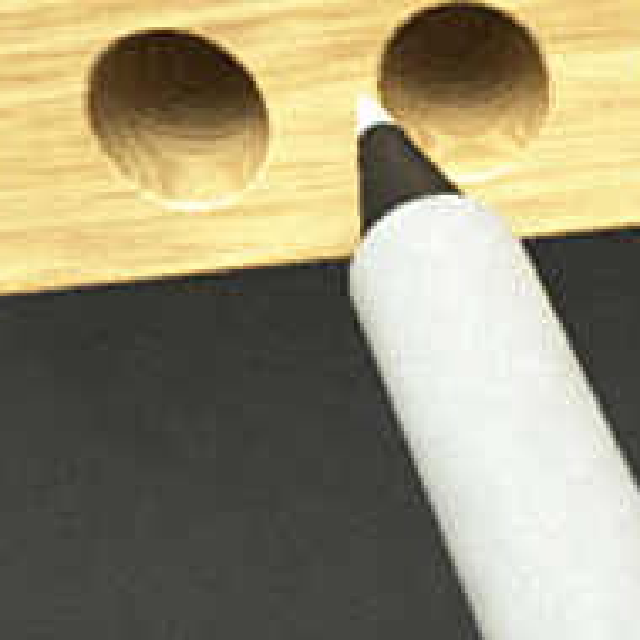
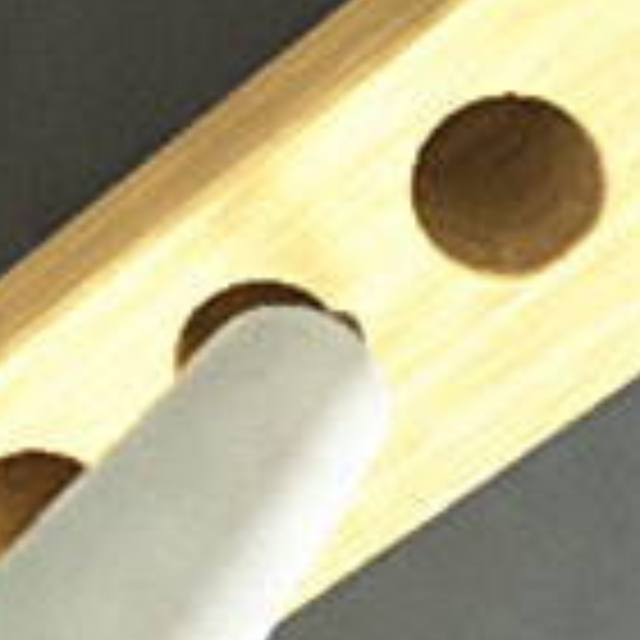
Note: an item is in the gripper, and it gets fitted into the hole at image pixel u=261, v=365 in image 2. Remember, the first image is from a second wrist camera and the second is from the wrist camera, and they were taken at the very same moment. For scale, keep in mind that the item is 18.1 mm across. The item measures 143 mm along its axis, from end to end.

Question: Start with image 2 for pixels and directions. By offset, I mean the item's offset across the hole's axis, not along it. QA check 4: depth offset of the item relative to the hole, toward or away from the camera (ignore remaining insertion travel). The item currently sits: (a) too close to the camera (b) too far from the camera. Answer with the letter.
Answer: a
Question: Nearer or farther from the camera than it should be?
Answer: nearer
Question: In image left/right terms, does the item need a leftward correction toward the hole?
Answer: Yes
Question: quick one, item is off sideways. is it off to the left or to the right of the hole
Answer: to the right
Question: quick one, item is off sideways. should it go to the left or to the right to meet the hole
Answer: to the left
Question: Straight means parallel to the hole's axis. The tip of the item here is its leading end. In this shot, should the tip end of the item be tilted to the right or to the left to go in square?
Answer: It should be tilted to the left.
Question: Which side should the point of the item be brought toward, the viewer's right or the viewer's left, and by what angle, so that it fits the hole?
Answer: The viewer's left, 15°
